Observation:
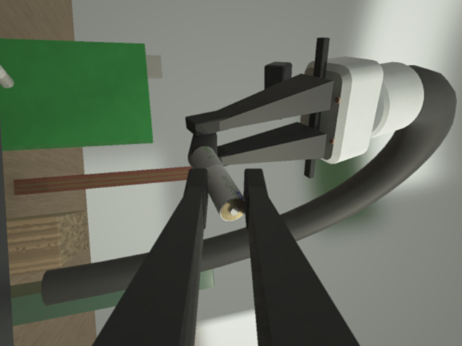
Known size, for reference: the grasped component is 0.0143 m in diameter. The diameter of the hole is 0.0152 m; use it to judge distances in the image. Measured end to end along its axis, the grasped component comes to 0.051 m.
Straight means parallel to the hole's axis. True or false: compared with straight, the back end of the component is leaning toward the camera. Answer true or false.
false
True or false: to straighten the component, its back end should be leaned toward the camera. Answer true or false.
true
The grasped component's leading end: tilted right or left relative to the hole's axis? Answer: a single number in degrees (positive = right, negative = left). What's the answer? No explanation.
-20
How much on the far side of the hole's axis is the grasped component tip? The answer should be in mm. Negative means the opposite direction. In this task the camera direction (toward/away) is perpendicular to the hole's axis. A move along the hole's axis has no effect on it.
-3.2
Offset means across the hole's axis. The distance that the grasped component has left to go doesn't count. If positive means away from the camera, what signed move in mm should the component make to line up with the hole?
+3.2 mm
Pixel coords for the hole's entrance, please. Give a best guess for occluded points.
(202, 158)
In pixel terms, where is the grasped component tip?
(202, 156)
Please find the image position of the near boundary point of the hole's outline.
(203, 146)
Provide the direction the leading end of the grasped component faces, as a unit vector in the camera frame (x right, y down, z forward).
[-0.37, -0.54, 0.76]
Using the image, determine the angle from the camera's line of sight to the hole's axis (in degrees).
24 deg
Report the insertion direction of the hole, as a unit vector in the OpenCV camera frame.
[-0.04, -0.45, 0.89]
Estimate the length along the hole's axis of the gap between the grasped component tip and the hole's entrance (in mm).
4.4 mm
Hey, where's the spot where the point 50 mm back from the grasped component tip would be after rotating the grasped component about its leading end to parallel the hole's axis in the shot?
(197, 201)
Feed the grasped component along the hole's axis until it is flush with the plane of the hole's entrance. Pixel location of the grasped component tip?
(203, 153)
